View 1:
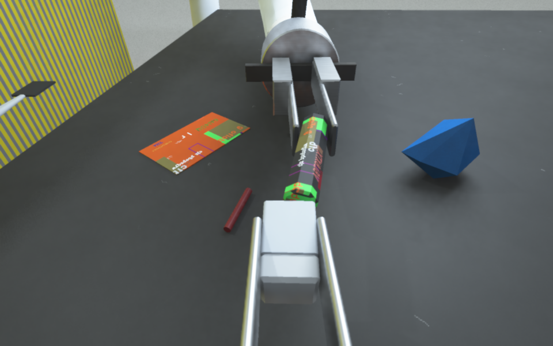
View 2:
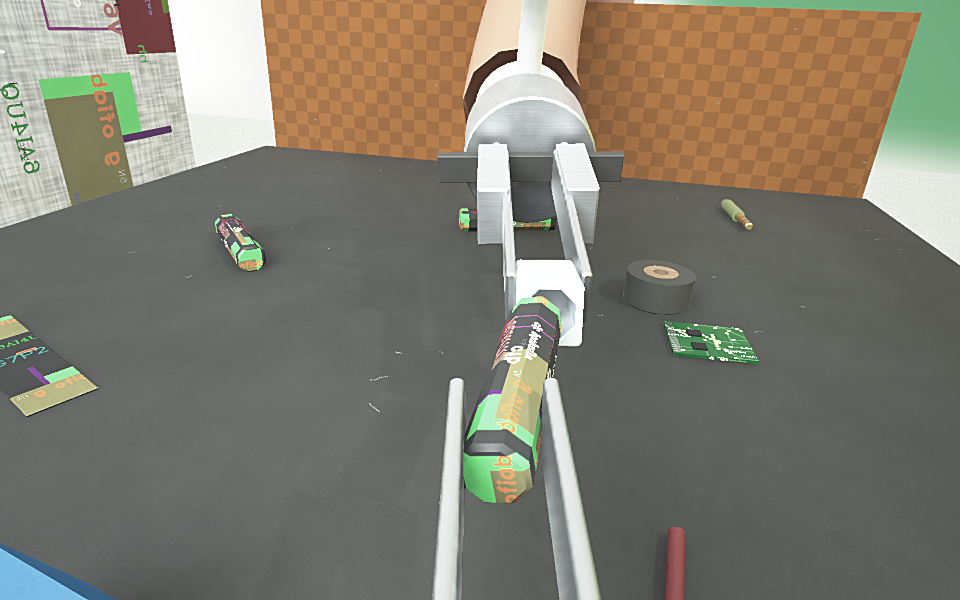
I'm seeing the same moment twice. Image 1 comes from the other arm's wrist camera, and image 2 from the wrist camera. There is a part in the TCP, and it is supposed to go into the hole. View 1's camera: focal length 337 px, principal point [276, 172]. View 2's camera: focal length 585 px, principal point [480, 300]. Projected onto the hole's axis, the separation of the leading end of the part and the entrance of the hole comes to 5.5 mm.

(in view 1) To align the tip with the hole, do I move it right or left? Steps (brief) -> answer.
Tip at [299, 204], hole at [289, 215]
Gap along the axis ≈ 5.5 mm
Pushed straight in, it lands at [299, 214]
Its miss has a component of 10.8 px right
Scale that way ≈ 2.23 px/mm
Offset = 10.8 / 2.23 = 4.8 mm
Answer: Left
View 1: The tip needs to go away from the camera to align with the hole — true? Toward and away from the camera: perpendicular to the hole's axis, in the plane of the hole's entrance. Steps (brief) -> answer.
View 1: tip at [299, 204], hole at [289, 215]
View 2: tip at [536, 317], hole at [549, 315]
Let g be the gap along the axis, d the offset away from view 1's camera, and s the offset to the right in view 1
s ≈ 4.8 mm
In view 1 it looks 4.9 mm out along the axis: 0.81 g - 0.58 d + 0.01 s = 4.9
In view 2 it looks -0.2 mm out along the axis: 0.32 g + 0.91 d - 0.27 s = -0.2
Solving: g = 5.5 mm, d = -0.7 mm
Answer: Yes
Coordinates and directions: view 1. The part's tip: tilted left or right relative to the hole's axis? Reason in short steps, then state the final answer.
Tip at [299, 204]
50 mm back along its center line: [311, 145]
If it were straight, that would be at [297, 133]
The difference has a component of 14.1 px right
At about 1.77 px/mm, that's 14.1 / 1.77 = 8.0 mm
Its tail end leans asin(8.0 / 50) = 9° that way, so its tip points left
Answer: Left
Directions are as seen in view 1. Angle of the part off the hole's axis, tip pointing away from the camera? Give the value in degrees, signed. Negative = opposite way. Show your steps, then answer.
Tip at [299, 204]
50 mm back along its center line: [311, 145]
If it were straight, that would be at [297, 133]
The difference has a component of 10.8 px away from the camera
At about 1.33 px/mm, that's 10.8 / 1.33 = 8.1 mm
Its tail end leans asin(8.1 / 50) = 9° that way, so its tip points towards the camera
Answer: -9
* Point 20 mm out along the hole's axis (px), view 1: [289, 181]
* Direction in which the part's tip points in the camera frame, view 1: [-0.19, 0.61, -0.77]
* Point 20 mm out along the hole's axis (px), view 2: [554, 336]
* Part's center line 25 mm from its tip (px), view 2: [525, 357]
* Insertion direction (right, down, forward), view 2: [0.04, -0.29, 0.96]
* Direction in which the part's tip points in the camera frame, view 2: [0.21, -0.43, 0.88]
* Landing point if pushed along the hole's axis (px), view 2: [535, 312]
